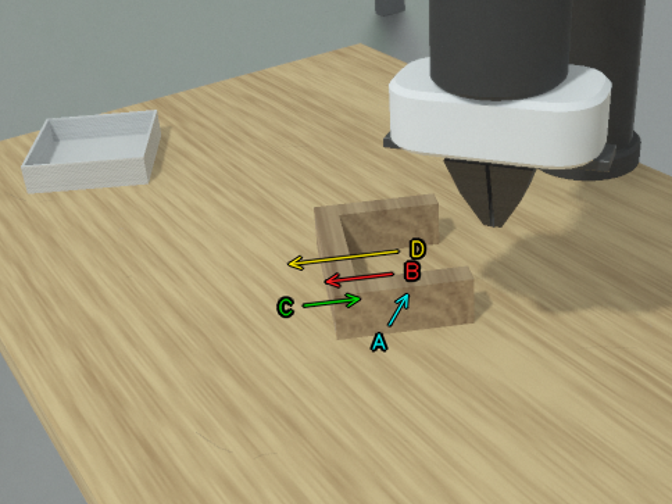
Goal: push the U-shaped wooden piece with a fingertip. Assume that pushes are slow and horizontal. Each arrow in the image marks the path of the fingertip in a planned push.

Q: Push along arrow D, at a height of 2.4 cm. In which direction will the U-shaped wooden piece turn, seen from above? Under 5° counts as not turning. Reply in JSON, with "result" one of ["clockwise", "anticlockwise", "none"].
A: {"result": "none"}
